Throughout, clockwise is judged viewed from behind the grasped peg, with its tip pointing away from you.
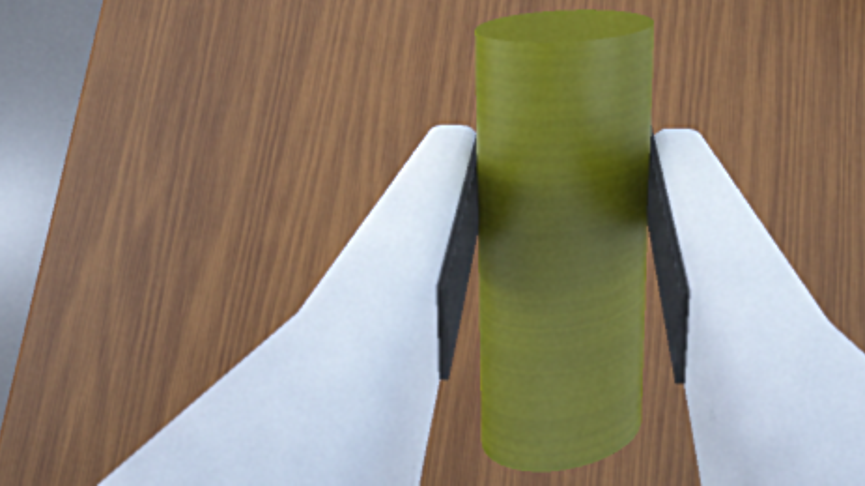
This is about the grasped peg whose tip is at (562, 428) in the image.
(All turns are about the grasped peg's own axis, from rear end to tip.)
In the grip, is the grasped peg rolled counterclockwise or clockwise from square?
counterclockwise
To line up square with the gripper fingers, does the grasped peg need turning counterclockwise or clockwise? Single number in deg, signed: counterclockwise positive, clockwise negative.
-19
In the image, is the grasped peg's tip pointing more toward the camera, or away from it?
away
